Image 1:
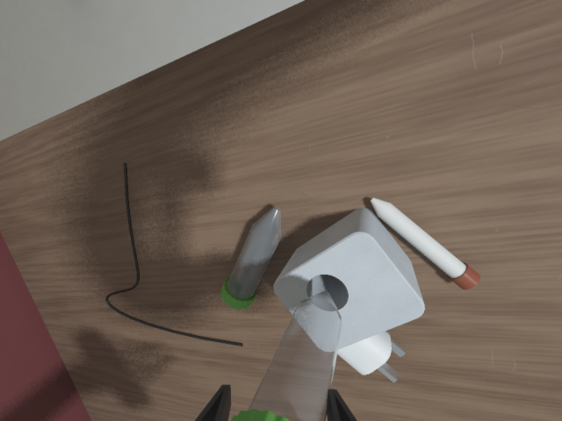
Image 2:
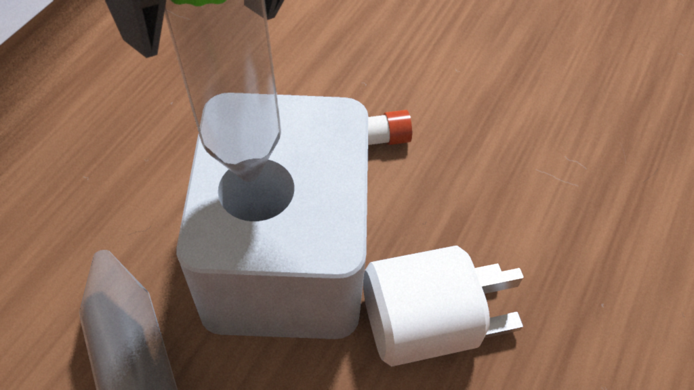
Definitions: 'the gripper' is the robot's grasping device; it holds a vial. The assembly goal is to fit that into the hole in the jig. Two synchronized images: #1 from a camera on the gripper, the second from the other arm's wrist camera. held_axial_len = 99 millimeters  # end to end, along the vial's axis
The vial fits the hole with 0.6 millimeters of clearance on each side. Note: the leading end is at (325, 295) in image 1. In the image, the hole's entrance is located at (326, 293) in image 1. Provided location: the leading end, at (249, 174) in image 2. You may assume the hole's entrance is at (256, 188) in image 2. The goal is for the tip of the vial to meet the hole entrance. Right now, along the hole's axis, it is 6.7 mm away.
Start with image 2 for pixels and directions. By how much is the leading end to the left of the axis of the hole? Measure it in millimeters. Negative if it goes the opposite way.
2
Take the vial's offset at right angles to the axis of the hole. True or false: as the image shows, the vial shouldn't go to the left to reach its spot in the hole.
True
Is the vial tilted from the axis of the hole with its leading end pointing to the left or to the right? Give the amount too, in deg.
2° right
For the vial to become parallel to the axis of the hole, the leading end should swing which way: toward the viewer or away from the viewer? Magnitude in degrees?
1° away
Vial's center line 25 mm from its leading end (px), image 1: (317, 321)
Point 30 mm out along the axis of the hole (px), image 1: (318, 324)
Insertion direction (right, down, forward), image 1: [0.32, -0.27, 0.91]
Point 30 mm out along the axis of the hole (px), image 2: (248, 137)
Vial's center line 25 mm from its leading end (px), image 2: (240, 128)
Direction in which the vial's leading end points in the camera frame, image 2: [0.00, 0.57, 0.82]
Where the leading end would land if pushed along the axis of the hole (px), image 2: (251, 185)
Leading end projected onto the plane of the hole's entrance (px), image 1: (327, 289)
